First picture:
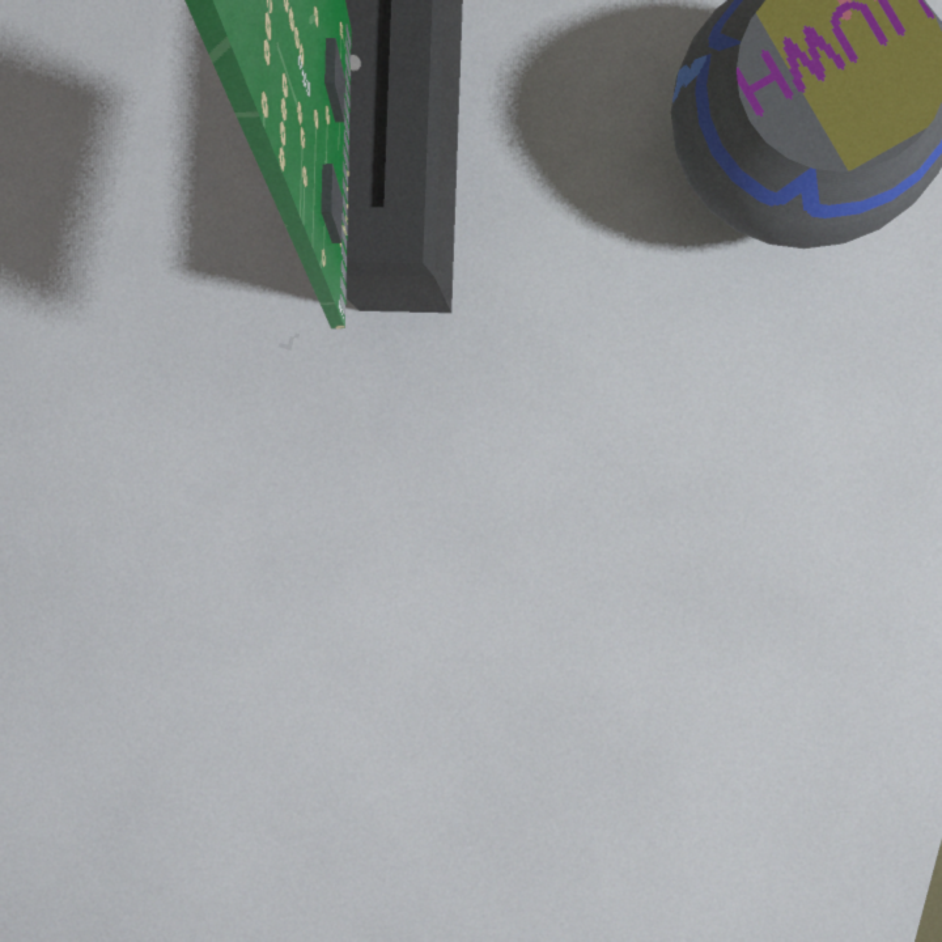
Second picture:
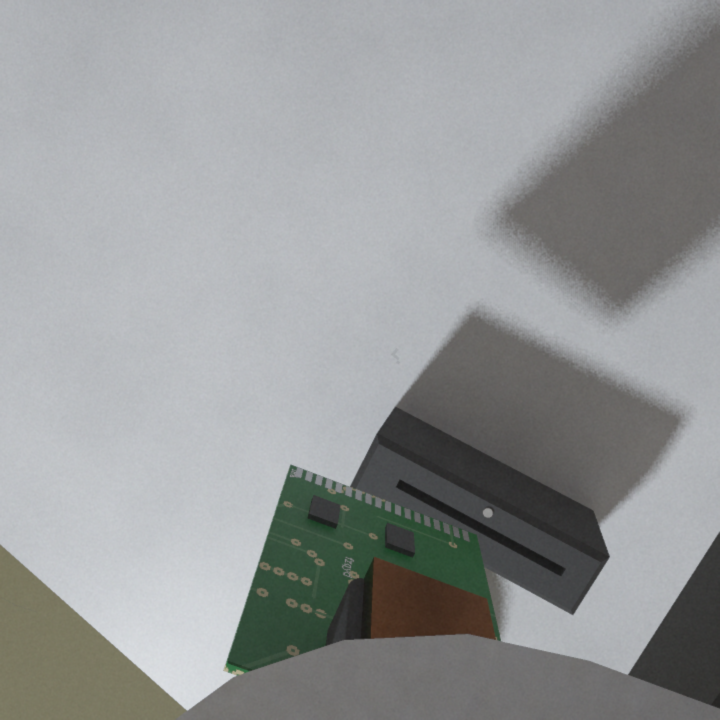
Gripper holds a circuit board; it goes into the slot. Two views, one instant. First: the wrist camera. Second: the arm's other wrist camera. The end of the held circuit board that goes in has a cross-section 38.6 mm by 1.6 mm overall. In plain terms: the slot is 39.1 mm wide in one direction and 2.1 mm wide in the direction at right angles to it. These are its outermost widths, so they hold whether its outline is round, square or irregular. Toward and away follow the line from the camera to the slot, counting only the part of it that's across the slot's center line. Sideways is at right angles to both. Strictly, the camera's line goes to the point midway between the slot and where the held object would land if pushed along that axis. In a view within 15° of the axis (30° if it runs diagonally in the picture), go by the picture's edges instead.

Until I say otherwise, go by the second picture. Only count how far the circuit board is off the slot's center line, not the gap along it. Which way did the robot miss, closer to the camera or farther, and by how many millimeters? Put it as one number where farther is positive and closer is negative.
-6 mm
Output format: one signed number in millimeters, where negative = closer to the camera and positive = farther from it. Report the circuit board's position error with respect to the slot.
-6
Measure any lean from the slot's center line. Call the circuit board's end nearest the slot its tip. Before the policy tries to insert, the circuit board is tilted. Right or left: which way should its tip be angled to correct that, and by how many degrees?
Right, 11 degrees
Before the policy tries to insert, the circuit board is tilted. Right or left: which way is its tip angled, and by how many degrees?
Left, 11 degrees
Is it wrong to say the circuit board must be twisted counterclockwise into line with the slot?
Yes
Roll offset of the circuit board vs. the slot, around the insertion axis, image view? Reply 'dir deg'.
ccw 3
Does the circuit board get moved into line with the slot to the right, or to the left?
right
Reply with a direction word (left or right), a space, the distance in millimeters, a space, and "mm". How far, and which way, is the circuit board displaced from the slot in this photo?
left 20 mm
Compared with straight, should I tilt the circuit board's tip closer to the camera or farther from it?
Farther from the camera.
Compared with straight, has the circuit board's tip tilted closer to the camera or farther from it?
Closer to the camera.
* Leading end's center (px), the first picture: (341, 174)
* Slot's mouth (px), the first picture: (381, 63)
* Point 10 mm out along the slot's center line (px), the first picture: (367, 25)
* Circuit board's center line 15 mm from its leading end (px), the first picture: (319, 93)
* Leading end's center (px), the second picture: (383, 502)
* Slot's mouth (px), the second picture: (479, 527)
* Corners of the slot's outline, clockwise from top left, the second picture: (399, 479), (566, 568), (561, 576), (395, 487)
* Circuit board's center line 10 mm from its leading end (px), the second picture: (382, 530)
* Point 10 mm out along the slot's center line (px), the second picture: (477, 547)
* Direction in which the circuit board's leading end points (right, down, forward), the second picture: [0.04, -0.29, 0.96]
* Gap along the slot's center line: 16 mm
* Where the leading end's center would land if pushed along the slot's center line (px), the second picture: (395, 476)
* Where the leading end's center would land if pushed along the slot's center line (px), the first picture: (367, 215)
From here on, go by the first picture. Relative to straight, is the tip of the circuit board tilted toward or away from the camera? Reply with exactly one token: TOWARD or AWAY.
TOWARD
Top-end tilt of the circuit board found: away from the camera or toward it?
The top end is tilted 9° away from the camera.
